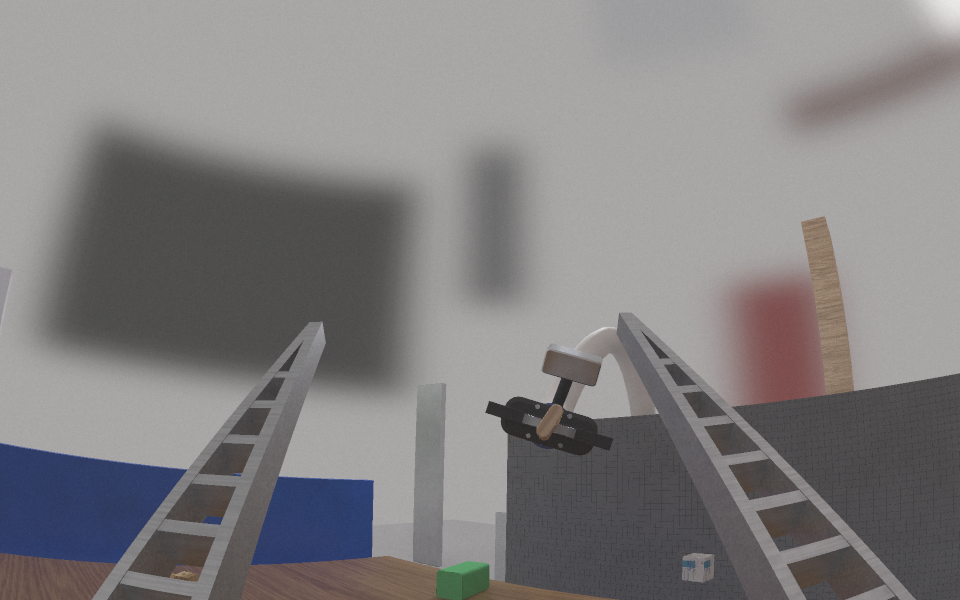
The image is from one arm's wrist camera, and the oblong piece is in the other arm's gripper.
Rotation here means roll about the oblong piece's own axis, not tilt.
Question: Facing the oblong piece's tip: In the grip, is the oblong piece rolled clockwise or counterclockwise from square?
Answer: clockwise

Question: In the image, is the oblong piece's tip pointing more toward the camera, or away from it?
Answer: toward

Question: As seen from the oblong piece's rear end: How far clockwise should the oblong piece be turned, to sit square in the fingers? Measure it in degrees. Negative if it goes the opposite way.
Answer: +17

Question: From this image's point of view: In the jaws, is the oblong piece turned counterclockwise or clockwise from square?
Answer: clockwise
